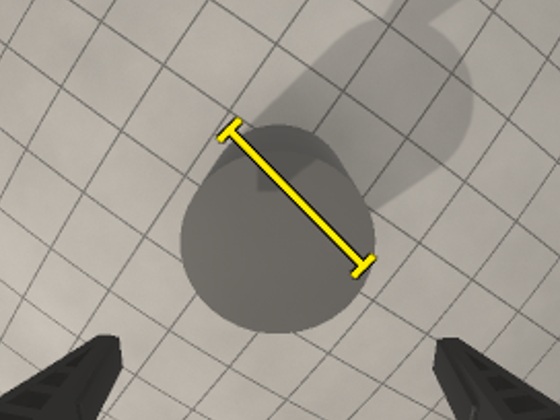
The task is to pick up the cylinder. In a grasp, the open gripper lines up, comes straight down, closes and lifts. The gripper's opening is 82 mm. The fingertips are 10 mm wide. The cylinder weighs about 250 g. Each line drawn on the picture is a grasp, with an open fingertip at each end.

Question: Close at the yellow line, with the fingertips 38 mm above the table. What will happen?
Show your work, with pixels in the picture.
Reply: Open fingertips: (229, 130) and (363, 266)
Way in: clear.
The fingers overlap it by 39 mm from their tips.
Width at the pads: 66 mm
Once gripped, the pads press on it about 10° from head-on.
Weight: about 250 g
Center of mass: (278, 216), 11 mm horizontally from the middle of where it's gripped
The pads can hold that.
Answer: It's held firmly, and lifts cleanly.
